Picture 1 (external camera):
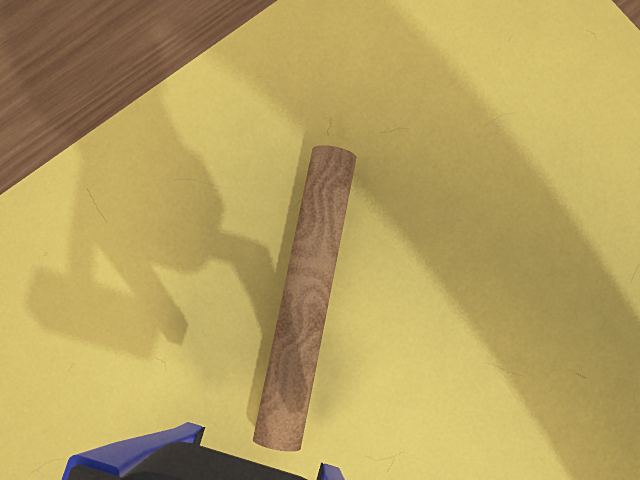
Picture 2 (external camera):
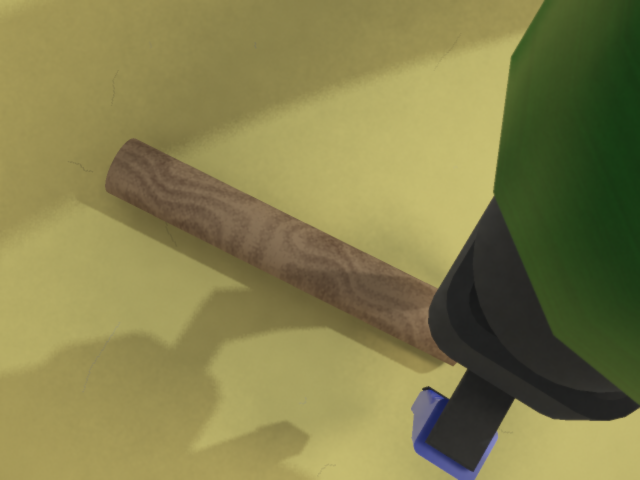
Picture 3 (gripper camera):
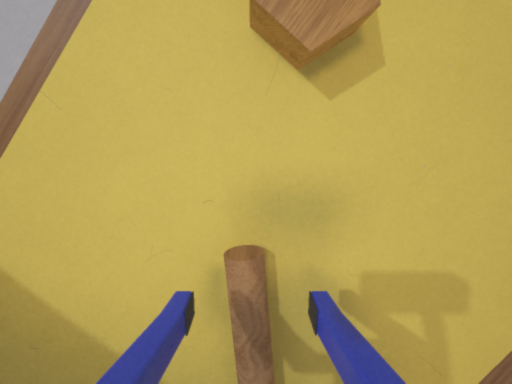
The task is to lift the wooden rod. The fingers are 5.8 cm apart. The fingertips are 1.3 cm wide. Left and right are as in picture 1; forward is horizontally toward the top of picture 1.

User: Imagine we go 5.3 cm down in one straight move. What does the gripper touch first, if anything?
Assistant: Nothing
